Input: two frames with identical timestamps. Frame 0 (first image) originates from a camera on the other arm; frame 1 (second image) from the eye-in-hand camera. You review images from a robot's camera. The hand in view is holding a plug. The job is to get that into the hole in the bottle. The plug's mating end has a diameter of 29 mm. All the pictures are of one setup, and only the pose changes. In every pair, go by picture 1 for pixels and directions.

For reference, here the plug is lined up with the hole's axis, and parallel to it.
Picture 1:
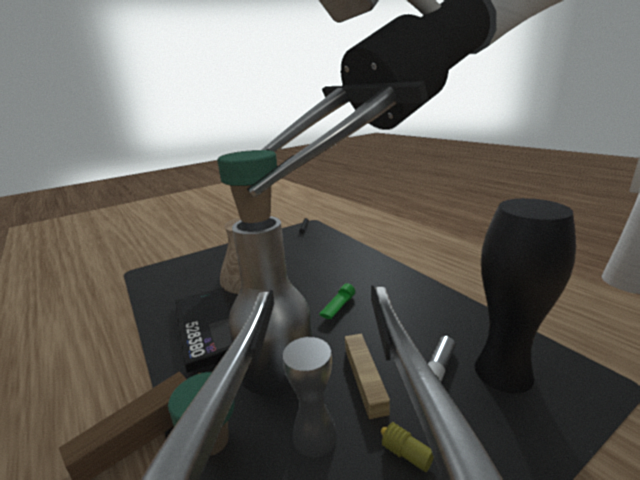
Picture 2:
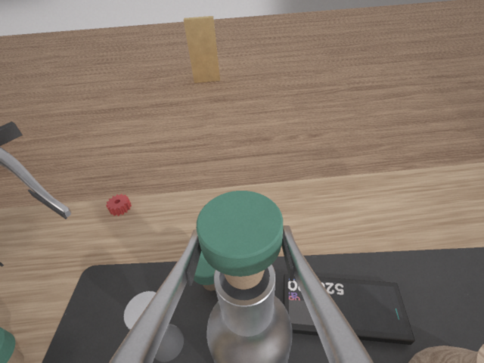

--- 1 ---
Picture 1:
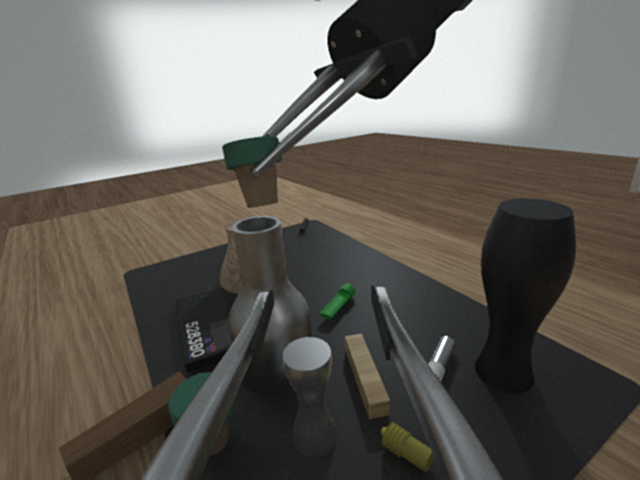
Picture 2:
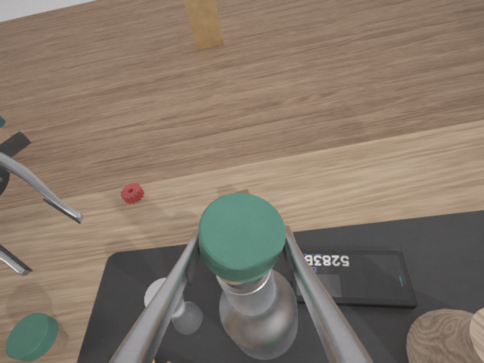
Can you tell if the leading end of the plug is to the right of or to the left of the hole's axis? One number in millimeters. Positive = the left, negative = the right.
-7
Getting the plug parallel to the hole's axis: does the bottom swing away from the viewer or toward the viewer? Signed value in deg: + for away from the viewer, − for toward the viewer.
+15.1
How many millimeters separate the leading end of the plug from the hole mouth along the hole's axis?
14 mm

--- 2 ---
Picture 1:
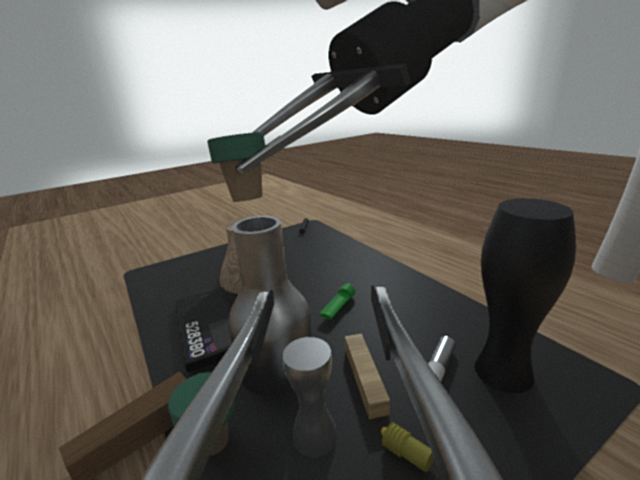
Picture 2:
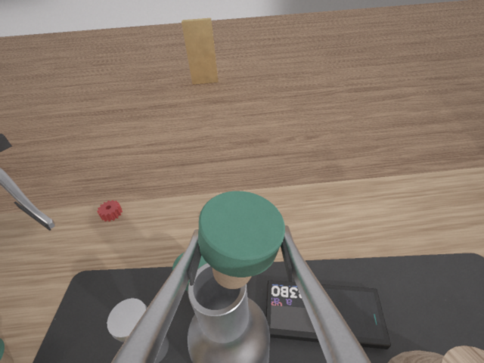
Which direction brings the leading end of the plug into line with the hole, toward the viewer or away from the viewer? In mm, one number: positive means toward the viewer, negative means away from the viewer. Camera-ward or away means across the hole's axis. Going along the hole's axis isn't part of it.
+10
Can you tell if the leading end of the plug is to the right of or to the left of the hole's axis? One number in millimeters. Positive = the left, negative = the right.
+4
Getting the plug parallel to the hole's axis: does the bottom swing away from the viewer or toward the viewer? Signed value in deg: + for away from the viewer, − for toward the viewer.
+10.2
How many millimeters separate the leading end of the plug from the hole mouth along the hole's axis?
17 mm

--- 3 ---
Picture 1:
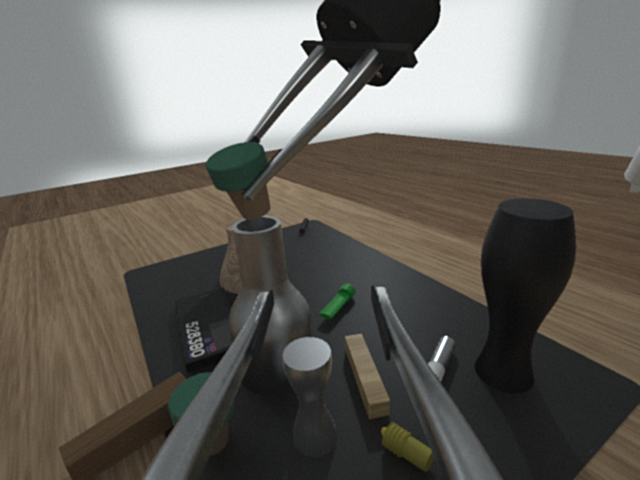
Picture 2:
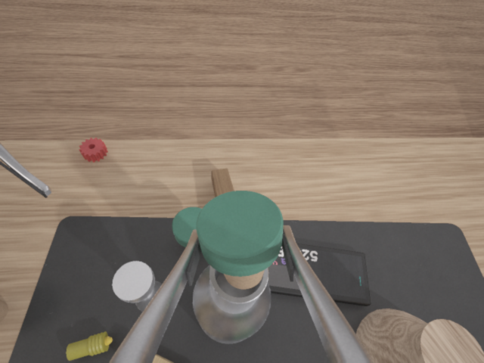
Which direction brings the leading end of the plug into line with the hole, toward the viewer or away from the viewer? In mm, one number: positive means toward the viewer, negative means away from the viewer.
+3
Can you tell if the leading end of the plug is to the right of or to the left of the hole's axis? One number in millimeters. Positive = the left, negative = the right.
-1
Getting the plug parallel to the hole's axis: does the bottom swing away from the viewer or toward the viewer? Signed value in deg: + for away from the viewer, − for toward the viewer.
-12.4
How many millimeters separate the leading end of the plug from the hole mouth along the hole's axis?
10 mm

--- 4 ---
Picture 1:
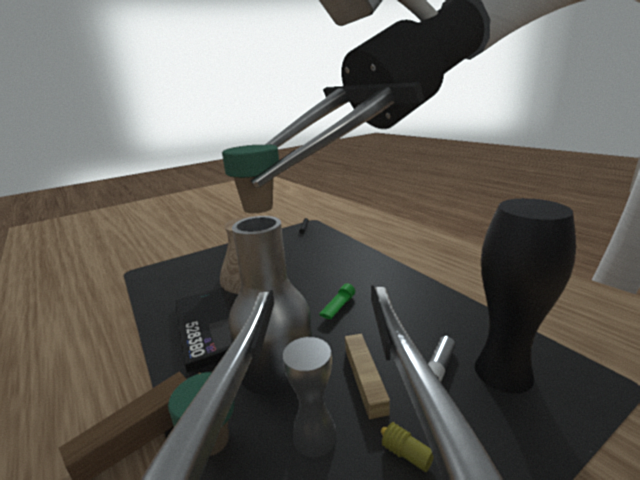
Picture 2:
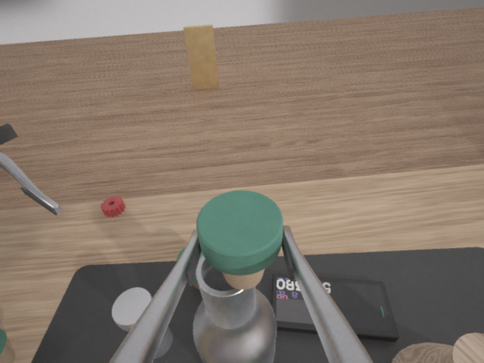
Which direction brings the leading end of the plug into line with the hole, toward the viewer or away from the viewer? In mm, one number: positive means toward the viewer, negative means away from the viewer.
+13
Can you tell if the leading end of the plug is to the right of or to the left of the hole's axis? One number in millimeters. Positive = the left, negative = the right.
-3
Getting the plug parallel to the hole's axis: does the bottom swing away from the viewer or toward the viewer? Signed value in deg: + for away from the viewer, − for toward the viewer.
+0.4
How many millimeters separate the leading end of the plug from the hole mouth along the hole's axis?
7 mm
